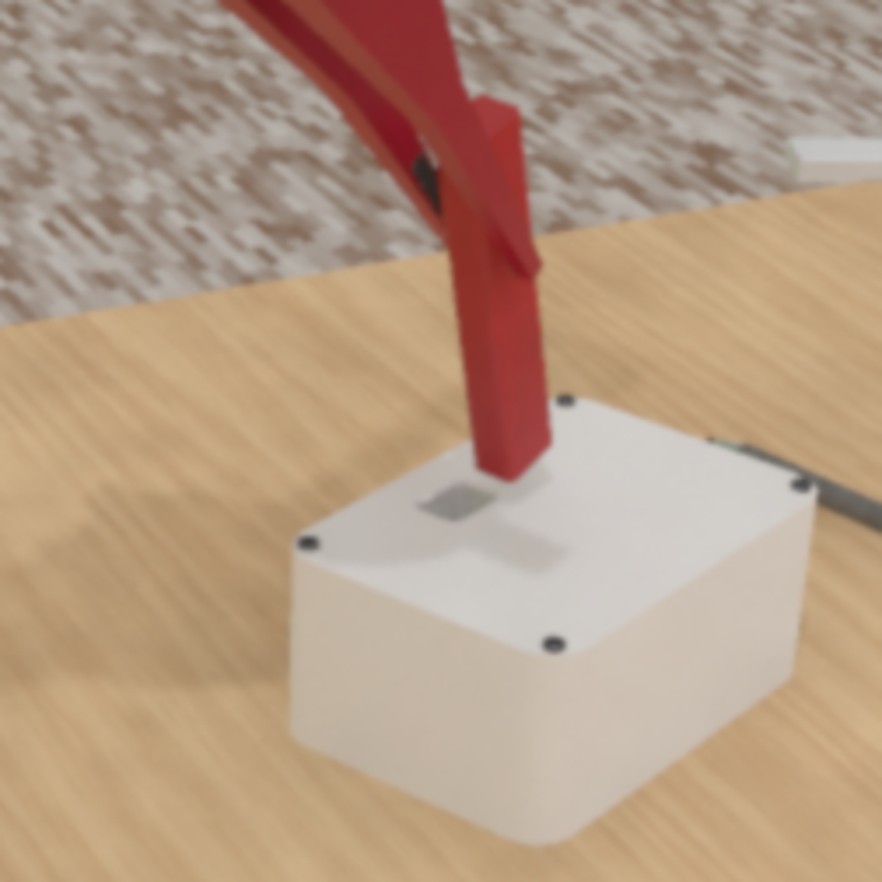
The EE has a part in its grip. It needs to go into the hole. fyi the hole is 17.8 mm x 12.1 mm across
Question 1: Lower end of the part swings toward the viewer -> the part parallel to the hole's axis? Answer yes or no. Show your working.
If it were straight, the part would be seen about 64° from end-on
It's seen about 49° from end-on
Its upper end leans 64 - 49 = 15° toward the viewer, so its lower end points away from the viewer
Answer: yes
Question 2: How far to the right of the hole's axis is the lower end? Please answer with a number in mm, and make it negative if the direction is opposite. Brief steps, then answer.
Lower end at (514, 454), hole at (457, 500)
Gap along the axis ≈ 10.2 mm
Pushed straight in, it lands at (511, 494)
Its miss has a component of 53.3 px to the right
Scale that way ≈ 4.32 px/mm
Offset = 53.3 / 4.32 = 12.3 mm
Answer: 12.3
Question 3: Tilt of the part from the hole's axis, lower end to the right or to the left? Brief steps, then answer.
Lower end at (514, 454)
50 mm back along its center line: (494, 280)
If it were straight, that would be at (528, 249)
The difference has a component of 31.9 px to the left
At about 4.58 px/mm, that's 31.9 / 4.58 = 7.0 mm
Its upper end leans asin(7.0 / 50) = 8° that way, so its lower end points to the right
Answer: right
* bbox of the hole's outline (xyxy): [413, 478, 501, 521]
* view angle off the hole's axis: 63 degrees
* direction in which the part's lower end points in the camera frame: [0.14, 0.65, 0.75]
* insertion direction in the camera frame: [-0.02, 0.82, 0.57]
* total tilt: 17 degrees
